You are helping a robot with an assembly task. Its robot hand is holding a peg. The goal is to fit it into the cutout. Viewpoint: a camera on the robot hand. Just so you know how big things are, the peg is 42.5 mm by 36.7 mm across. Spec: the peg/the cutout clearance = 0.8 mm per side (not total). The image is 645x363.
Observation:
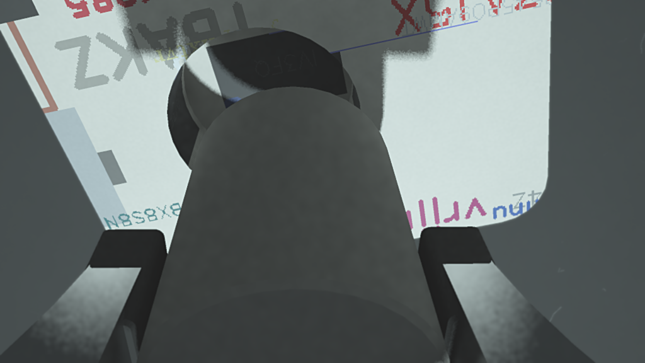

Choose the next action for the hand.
Turn the peg 13.0 deg anticlockwise, as seen from its tail end. Move the peg 0.59 cm to the left and 0.57 cm nearer to the camera. Then push it straight in.
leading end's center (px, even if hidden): x=293, y=175
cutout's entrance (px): x=265, y=122
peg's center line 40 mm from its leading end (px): x=294, y=339
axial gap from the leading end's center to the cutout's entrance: 1.00 cm
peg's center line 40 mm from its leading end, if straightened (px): x=294, y=338
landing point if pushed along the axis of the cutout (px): x=293, y=149
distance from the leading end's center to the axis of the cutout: 0.82 cm
